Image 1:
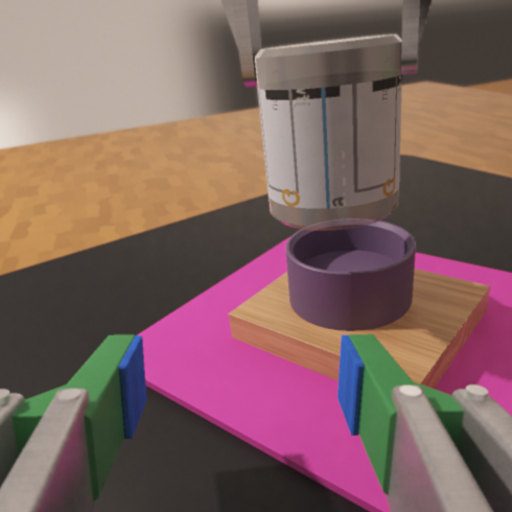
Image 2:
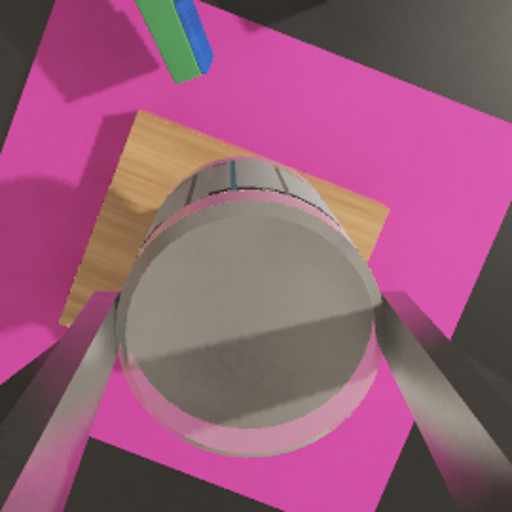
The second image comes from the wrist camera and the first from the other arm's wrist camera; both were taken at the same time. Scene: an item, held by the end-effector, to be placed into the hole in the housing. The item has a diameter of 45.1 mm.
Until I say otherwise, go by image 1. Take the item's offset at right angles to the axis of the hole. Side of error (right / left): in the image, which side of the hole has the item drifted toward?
Left
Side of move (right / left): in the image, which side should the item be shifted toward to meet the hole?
Right
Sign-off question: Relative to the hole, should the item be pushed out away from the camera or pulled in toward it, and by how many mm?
Out away from the camera, 20.9 mm
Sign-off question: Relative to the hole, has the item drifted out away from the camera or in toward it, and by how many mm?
In toward the camera, 20.9 mm
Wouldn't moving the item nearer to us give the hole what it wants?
No
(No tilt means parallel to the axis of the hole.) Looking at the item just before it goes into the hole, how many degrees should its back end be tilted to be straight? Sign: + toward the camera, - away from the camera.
+2.8°
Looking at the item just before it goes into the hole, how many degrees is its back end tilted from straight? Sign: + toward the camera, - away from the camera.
-2.8°
